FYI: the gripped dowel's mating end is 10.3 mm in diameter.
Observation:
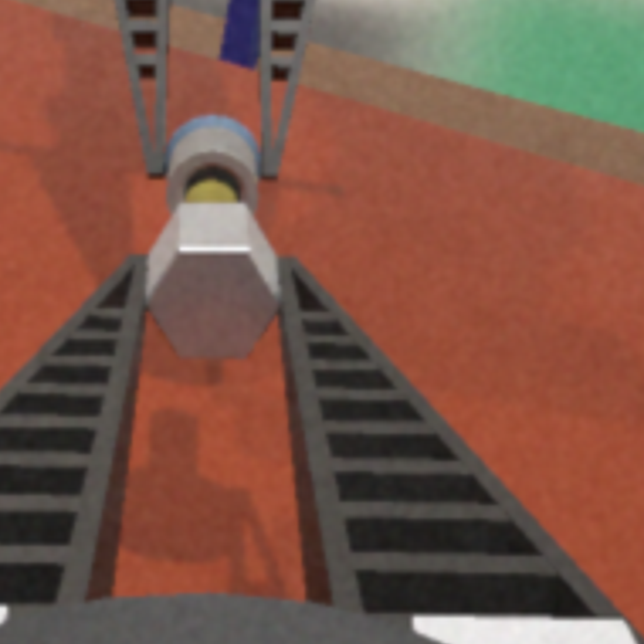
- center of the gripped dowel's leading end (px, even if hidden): (210, 203)
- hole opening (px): (212, 195)
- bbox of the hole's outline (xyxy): [183, 168, 241, 223]
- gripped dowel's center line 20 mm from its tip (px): (211, 245)
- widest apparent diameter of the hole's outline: 58 px
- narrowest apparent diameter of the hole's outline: 55 px
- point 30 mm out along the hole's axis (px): (211, 251)
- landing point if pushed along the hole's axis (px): (211, 174)
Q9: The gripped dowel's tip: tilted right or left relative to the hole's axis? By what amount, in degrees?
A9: left, 1°
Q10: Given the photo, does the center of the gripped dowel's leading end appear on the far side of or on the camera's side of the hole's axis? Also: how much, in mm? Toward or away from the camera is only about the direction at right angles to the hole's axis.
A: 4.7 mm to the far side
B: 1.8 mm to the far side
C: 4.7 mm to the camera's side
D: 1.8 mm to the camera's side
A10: C
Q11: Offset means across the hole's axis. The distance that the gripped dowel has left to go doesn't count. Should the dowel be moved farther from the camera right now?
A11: Yes
